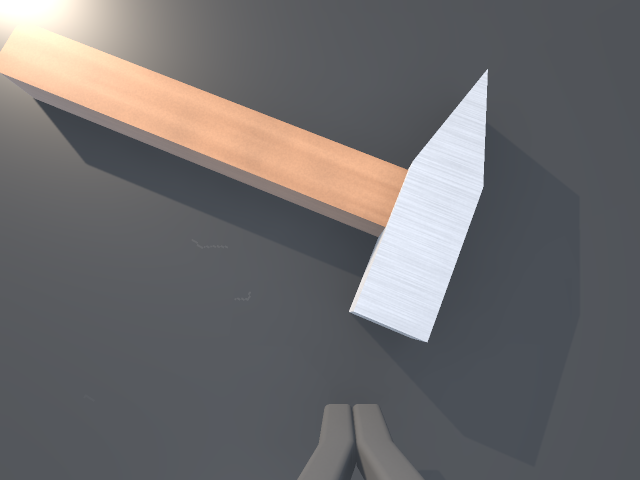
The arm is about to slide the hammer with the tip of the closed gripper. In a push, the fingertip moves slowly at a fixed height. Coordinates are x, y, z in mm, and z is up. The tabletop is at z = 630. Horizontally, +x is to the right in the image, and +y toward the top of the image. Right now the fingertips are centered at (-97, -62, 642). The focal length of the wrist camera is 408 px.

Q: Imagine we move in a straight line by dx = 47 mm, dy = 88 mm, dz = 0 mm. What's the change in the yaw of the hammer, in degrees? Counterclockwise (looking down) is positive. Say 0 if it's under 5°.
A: 40

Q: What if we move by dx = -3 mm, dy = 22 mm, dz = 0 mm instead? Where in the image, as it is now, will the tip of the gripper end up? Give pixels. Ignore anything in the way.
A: (342, 355)
